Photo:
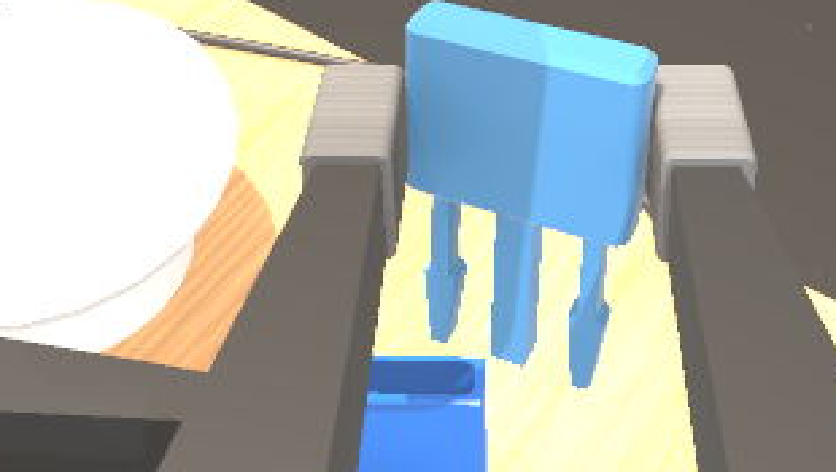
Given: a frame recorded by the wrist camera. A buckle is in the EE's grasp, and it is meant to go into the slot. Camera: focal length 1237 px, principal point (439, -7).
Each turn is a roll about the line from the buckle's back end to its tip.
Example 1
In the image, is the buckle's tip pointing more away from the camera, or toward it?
Away
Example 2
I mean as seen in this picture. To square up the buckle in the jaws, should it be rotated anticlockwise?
Yes
